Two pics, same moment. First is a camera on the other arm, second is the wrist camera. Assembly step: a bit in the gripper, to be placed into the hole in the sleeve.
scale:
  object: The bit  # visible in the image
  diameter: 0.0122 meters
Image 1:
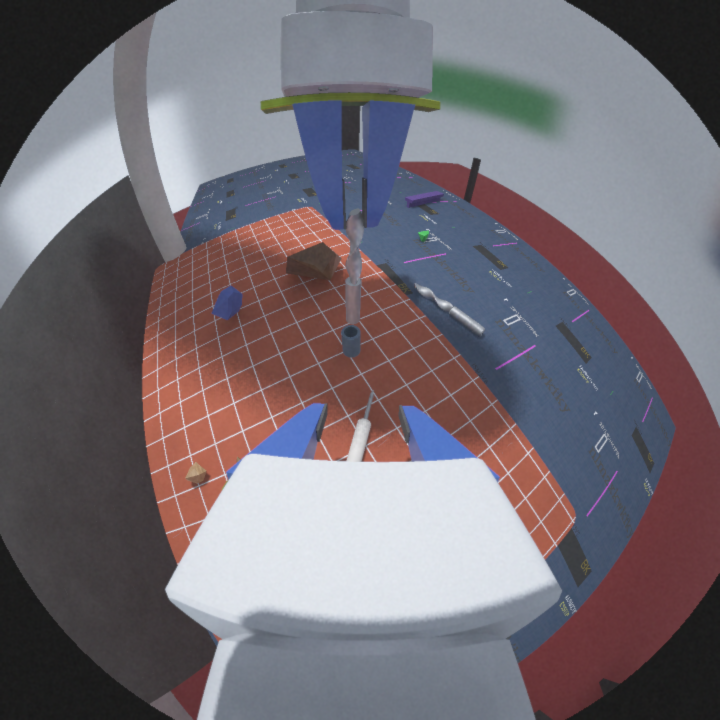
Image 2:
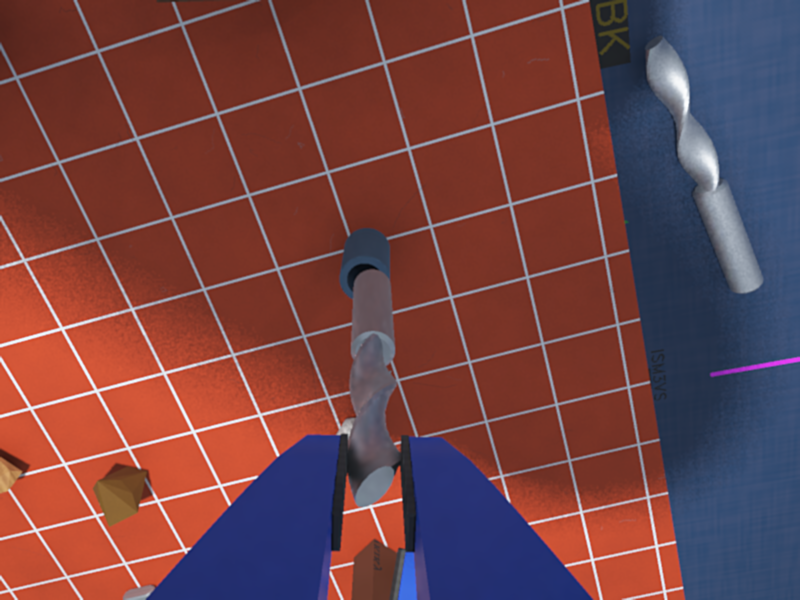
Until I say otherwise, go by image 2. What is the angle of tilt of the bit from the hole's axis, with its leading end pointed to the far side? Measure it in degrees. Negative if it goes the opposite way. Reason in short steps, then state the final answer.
If it were straight, the bit would be seen about 24° from end-on
It's seen about 24° from end-on
Its rear end leans 24 - 24 = 0°
So: 0
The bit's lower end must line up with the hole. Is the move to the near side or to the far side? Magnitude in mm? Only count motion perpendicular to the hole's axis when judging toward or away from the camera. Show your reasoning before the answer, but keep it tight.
Image 2: leading end at [372, 285], hole at [364, 279]
Image 1: leading end at [352, 320], hole at [350, 331]
Let g be the gap along the axis, d the offset away from image 2's camera, and s the offset to the right in image 2
s ≈ 2.7 mm
In image 2 it looks 1.5 mm out along the axis: 0.4 g + 0.92 d - 0.01 s = 1.5
In image 1 it looks 10.3 mm out along the axis: 0.64 g - 0.77 d + 0.07 s = 10.3
Solving: g = 11.7 mm, d = -3.4 mm
So: far side, 3.4 mm
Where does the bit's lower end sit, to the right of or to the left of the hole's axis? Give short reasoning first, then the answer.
Leading end at [372, 285], hole at [364, 279]
Gap along the axis ≈ 11.8 mm
Pushed straight in, it lands at [373, 271]
Its miss has a component of 7.7 px right
Scale that way ≈ 2.9 px/mm
Offset = 7.7 / 2.9 = 2.7 mm
So: right
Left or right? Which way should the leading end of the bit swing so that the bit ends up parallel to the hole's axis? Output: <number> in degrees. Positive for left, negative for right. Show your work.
Leading end at [372, 285]
50 mm back along its center line: [373, 361]
If it were straight, that would be at [368, 360]
The difference has a component of 5.0 px right
At about 3.74 px/mm, that's 5.0 / 3.74 = 1.3 mm
Its rear end leans asin(1.3 / 50) = 1° that way, so its leading end points left
So: -1
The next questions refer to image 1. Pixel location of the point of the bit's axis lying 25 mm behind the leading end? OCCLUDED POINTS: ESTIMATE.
[353, 299]
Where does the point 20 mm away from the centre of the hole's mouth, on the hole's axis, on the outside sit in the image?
[350, 316]
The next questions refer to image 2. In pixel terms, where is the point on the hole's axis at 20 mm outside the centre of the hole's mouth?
[362, 304]
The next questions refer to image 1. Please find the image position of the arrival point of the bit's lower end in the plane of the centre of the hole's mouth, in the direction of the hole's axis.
[353, 328]
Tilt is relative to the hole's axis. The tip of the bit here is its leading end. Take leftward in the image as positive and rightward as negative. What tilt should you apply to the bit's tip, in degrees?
-2°
